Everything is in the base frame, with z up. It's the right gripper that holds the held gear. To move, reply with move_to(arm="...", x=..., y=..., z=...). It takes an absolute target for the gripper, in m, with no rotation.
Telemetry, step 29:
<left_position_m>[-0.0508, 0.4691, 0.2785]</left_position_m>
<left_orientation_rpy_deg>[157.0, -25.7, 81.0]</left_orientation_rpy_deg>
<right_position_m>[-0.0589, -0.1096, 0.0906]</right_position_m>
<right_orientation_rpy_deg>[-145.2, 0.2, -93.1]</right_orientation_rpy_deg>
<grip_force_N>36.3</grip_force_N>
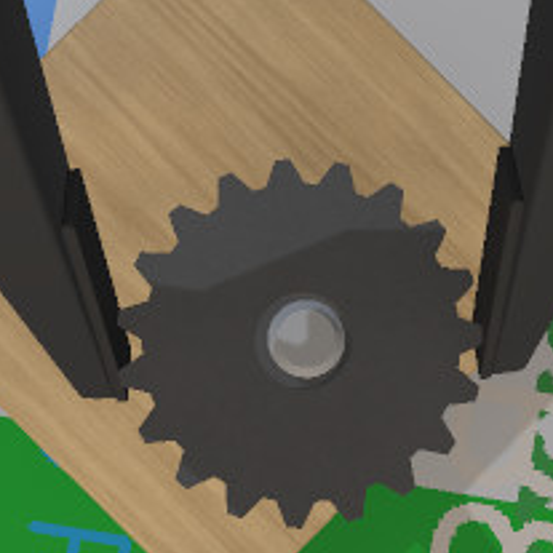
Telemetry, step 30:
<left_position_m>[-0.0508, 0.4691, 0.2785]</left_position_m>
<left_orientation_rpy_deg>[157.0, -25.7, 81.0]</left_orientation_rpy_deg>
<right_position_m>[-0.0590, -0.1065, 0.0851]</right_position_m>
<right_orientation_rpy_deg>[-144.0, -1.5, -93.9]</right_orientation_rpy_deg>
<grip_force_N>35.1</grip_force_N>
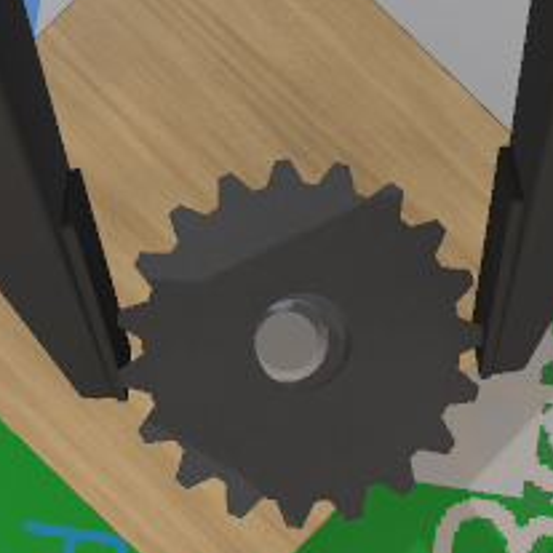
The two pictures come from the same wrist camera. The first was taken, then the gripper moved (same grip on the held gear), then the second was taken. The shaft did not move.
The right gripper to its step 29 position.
move_to(arm="right", x=-0.0589, y=-0.1096, z=0.0906)
